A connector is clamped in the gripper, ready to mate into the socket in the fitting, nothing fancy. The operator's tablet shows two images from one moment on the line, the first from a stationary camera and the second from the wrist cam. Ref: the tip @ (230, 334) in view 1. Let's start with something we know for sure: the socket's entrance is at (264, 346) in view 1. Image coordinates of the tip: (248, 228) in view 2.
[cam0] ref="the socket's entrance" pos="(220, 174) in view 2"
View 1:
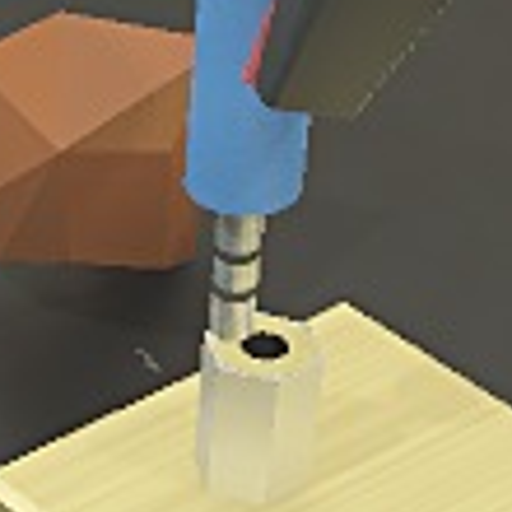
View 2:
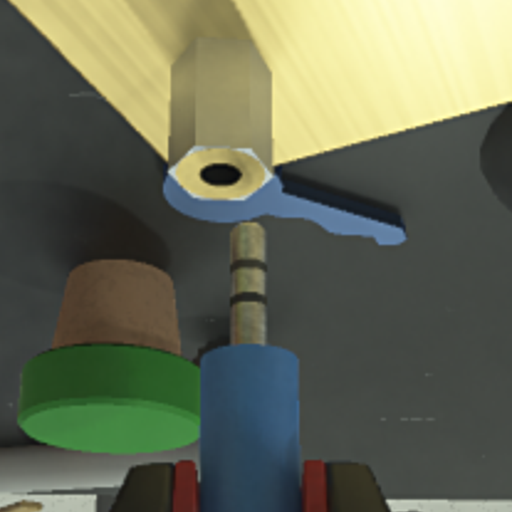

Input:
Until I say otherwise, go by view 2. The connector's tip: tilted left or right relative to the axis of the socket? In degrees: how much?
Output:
Left, 0.1°
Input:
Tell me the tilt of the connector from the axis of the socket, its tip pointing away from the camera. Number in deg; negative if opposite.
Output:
-0.8
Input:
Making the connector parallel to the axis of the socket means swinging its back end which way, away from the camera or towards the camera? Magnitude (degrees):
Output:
Towards, 0.8°
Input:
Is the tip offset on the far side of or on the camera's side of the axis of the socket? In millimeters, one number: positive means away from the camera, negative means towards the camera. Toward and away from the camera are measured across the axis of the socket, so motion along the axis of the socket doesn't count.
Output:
3.9
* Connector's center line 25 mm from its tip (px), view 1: (254, 57)
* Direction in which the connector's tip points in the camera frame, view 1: [0.04, 0.73, 0.68]
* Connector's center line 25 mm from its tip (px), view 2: (250, 478)
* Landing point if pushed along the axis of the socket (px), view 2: (248, 197)
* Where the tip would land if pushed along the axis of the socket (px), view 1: (226, 370)
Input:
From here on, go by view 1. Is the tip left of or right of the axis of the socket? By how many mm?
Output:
Left, 2.8 mm
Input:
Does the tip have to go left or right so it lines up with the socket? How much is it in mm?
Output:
Right, 2.8 mm
